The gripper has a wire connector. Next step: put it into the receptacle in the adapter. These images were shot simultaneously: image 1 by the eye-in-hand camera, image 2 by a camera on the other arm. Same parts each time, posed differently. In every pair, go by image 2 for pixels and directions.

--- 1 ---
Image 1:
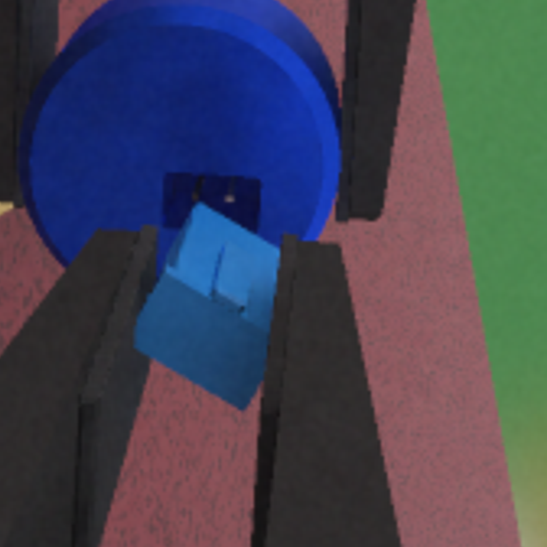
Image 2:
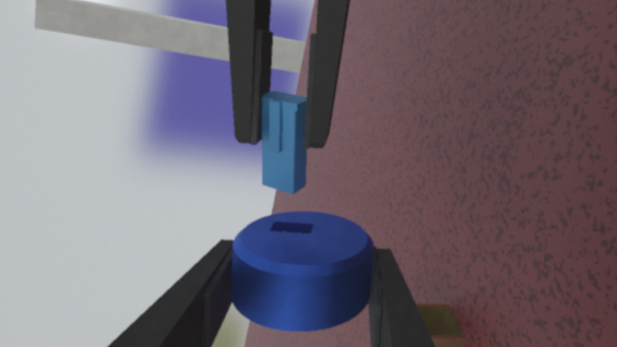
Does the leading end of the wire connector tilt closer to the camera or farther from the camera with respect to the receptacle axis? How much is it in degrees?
9.0° farther
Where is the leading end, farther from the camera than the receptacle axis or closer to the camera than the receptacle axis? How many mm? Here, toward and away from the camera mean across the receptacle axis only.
0.5 mm farther
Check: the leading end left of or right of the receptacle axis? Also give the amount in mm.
3.0 mm left
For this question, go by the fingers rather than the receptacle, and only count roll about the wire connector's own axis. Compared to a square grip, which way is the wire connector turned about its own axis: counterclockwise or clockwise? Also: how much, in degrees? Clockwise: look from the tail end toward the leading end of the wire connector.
26.7° clockwise

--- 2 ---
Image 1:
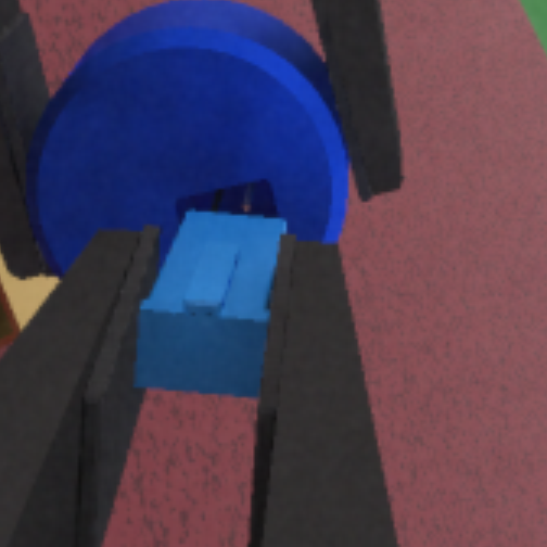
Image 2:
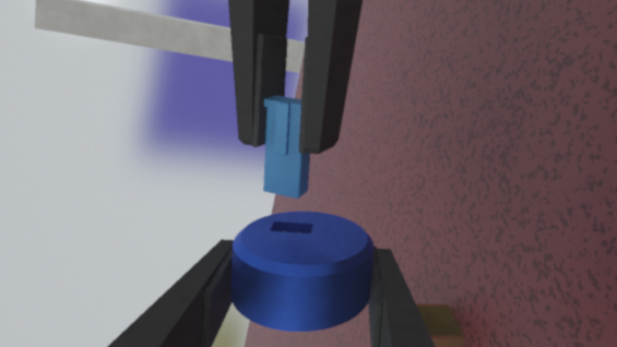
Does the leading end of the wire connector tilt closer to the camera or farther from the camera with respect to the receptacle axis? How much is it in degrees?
3.7° farther
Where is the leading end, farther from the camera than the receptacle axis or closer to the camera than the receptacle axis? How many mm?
0.9 mm closer
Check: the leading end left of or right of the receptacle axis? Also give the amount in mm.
2.4 mm left
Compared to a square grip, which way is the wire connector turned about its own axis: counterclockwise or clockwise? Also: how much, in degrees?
1.2° clockwise

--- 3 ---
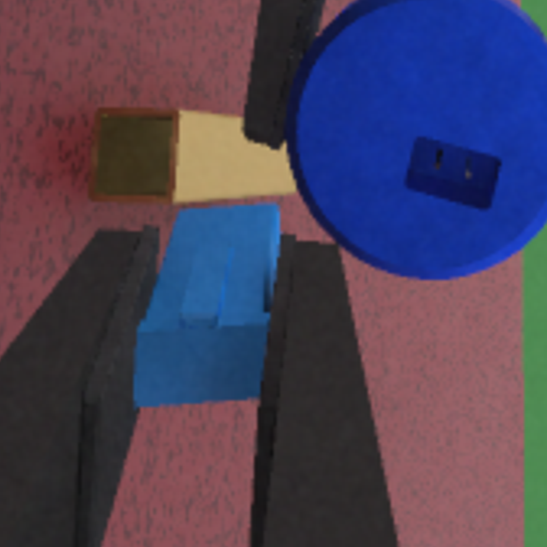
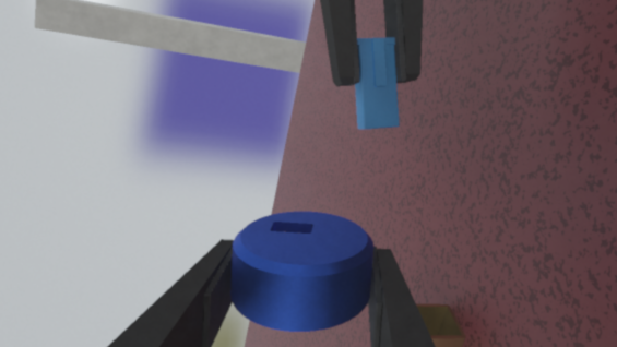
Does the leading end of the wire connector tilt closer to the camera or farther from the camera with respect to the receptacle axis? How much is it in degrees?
8.3° closer
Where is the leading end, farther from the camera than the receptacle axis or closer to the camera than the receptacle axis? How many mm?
5.4 mm farther
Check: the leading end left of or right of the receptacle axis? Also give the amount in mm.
23.6 mm right
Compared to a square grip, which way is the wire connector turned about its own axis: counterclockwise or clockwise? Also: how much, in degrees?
7.8° counterclockwise

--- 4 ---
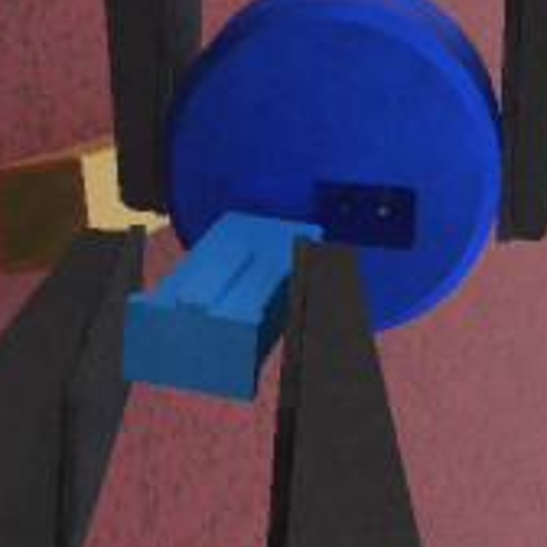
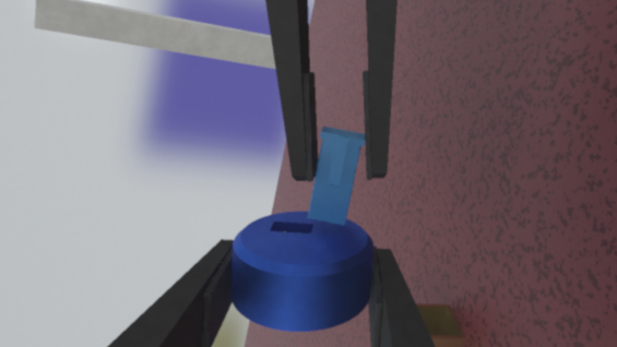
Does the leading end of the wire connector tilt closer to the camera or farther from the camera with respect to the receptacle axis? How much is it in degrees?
3.2° farther
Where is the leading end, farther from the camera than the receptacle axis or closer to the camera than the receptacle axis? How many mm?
2.9 mm farther
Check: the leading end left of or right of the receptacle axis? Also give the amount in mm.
10.2 mm right
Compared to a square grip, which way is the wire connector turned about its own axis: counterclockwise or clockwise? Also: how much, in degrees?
0.6° clockwise

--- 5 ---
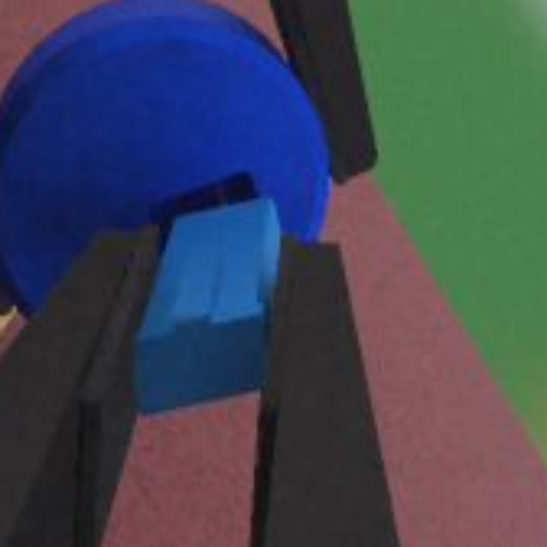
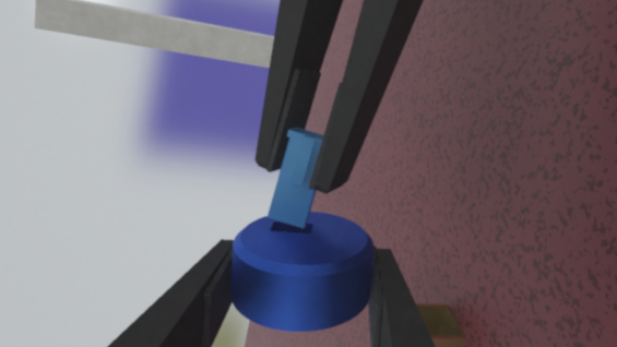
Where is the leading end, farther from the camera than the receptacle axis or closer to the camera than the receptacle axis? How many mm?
2.4 mm farther
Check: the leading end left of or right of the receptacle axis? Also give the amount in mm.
1.5 mm left
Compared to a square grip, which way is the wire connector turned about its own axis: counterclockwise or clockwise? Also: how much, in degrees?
16.4° counterclockwise

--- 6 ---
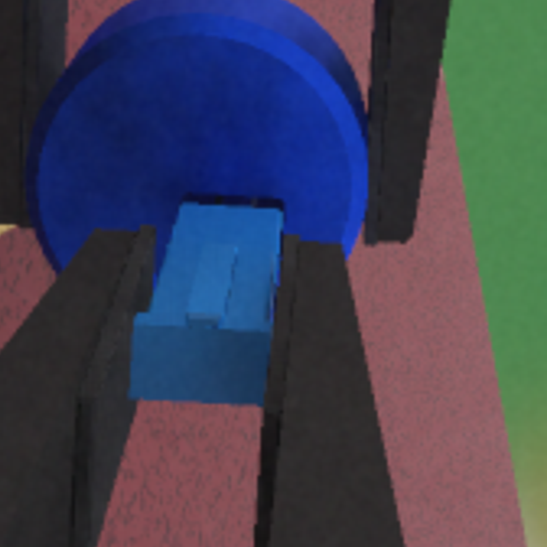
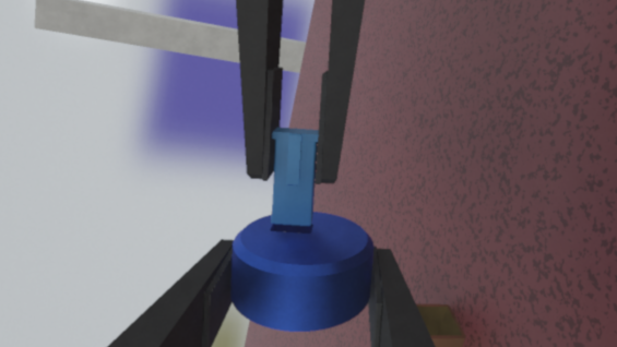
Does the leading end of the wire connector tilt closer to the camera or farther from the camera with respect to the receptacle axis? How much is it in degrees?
0.0°
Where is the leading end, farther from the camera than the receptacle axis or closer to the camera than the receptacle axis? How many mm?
0.0 mm
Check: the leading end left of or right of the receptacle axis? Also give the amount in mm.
0.0 mm
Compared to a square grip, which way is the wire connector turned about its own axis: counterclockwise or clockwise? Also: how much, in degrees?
0.0°
